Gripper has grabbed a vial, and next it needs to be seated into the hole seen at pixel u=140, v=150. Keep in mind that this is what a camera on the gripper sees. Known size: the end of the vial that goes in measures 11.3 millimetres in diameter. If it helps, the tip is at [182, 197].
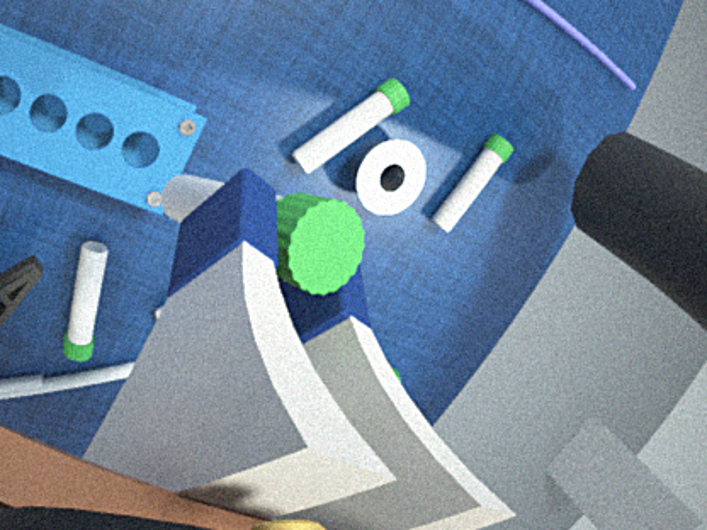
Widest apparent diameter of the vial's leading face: 43 px
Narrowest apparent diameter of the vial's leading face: 39 px
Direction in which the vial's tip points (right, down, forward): [-0.52, -0.16, 0.84]
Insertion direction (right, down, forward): [-0.28, -0.38, 0.88]
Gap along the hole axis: 61.8 mm
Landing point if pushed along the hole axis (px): [159, 135]
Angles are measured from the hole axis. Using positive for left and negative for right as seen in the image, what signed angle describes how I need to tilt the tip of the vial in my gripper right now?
-17°
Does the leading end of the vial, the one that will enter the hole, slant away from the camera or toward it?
away
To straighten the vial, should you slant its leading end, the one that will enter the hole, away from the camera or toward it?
toward
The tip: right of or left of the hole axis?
Right
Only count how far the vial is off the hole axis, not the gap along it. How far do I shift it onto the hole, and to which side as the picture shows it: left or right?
7.9 mm to the left
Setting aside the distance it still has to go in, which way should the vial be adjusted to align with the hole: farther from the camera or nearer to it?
Farther
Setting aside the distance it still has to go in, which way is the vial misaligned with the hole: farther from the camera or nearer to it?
Nearer
